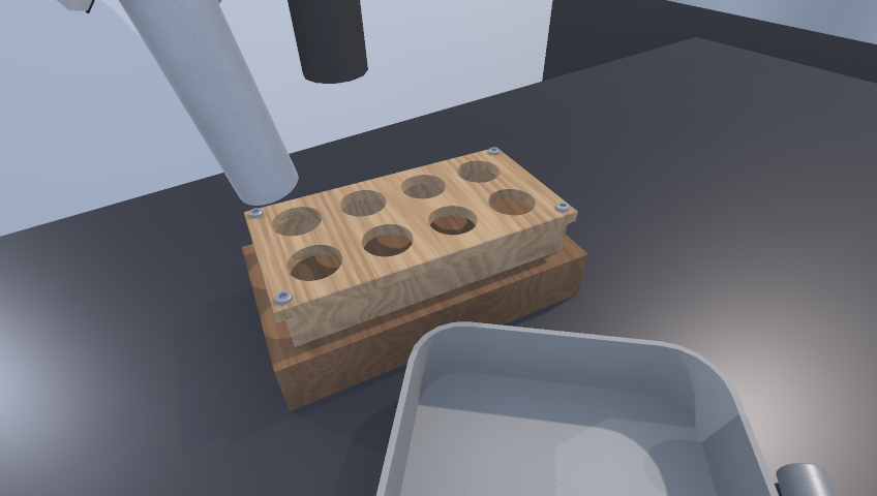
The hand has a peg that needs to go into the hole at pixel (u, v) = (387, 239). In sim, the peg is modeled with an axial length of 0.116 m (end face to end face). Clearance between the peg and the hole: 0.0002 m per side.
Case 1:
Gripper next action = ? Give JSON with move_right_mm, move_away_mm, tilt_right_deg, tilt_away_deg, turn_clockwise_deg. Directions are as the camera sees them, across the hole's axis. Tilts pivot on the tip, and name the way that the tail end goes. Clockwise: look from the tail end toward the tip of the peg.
{"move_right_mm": 44.5, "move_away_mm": 1.1, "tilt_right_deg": 9, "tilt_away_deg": 6, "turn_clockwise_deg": 0}
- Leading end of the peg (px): (268, 184)
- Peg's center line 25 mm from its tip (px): (239, 130)
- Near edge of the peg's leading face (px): (270, 203)
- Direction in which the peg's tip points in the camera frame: [0.14, 0.66, 0.74]
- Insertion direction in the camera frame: [0.01, 0.77, 0.64]
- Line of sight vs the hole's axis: 52°
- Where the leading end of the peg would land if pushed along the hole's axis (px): (290, 259)
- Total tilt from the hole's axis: 11°
